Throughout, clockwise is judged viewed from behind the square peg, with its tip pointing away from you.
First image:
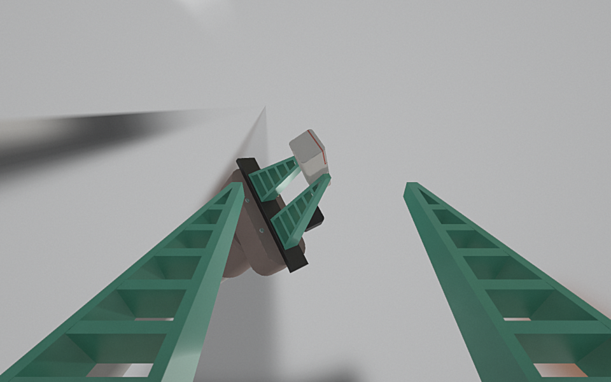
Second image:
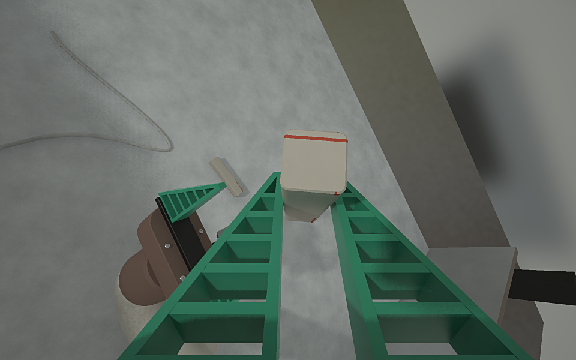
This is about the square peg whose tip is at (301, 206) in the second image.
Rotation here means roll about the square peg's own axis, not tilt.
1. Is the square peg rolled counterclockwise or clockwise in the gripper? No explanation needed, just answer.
Clockwise
